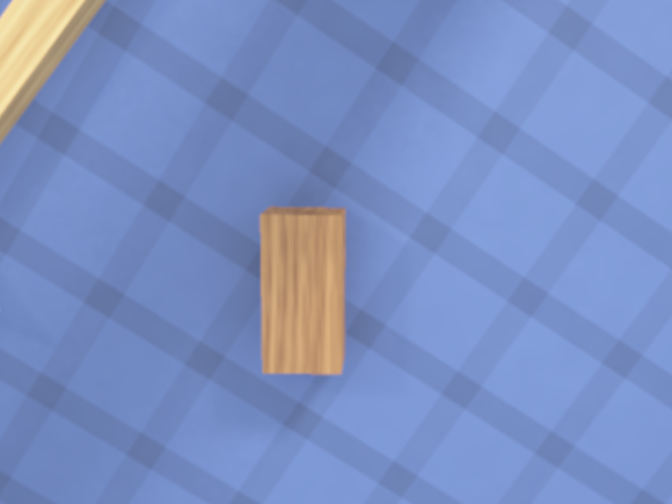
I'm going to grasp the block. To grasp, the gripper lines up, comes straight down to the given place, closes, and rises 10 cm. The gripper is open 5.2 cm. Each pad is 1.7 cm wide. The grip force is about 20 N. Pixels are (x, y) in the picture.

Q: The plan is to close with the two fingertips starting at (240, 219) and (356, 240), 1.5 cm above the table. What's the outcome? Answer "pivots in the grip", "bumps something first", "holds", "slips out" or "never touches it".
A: holds
